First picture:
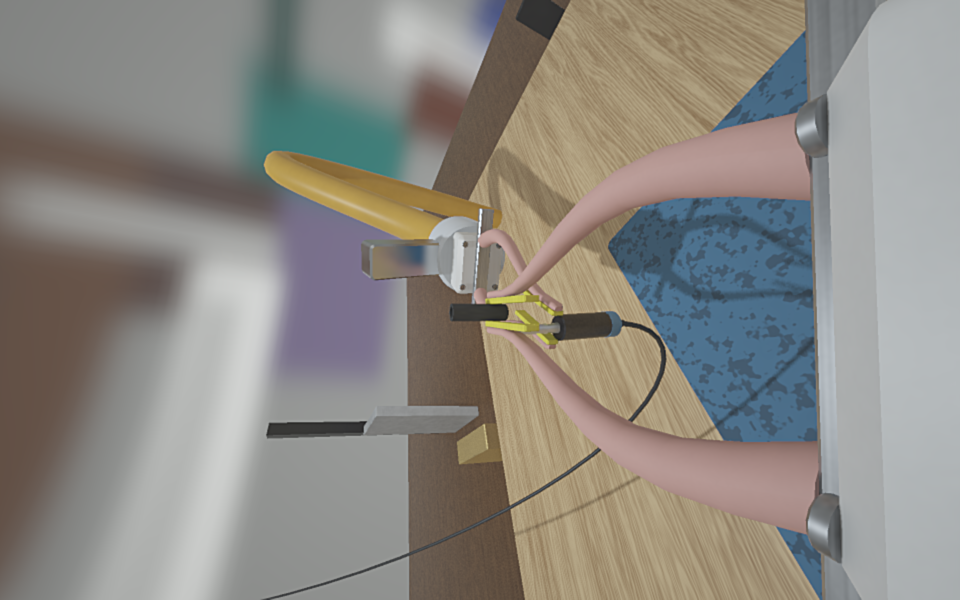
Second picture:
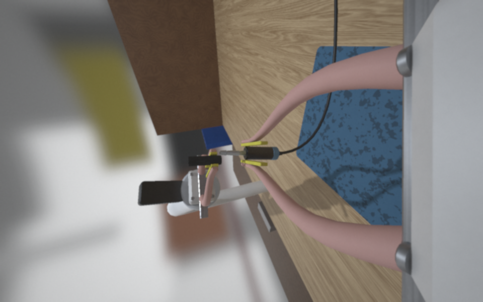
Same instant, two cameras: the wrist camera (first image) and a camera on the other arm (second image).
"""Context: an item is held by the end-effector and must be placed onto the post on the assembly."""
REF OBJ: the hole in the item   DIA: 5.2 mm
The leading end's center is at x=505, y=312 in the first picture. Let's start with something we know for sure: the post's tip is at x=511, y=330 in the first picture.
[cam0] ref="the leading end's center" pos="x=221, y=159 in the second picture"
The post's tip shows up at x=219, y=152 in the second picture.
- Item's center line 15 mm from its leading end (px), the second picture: x=202, y=160
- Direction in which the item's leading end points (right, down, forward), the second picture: [0.95, -0.03, 0.33]
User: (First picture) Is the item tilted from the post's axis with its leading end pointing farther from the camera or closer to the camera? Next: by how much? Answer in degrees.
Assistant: 0°
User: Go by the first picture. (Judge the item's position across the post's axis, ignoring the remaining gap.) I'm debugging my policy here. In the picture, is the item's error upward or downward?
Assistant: Upward
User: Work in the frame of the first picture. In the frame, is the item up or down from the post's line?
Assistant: It's up from the line in the frame.
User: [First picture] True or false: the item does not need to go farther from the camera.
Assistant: True
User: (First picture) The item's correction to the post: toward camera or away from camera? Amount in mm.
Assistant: Toward camera, 4.4 mm.
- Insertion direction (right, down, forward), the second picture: [0.95, 0.01, 0.31]
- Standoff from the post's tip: 0.3 mm
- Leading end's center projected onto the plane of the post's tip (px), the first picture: x=506, y=312
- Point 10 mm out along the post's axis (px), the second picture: x=207, y=152
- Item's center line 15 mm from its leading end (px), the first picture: x=473, y=312
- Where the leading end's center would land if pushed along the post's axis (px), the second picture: x=221, y=159
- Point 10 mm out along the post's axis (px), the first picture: x=490, y=332
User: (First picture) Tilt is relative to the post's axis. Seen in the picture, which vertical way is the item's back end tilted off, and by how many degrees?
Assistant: Up, 3°
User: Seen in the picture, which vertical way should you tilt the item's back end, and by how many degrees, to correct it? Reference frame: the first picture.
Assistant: Down, 3°
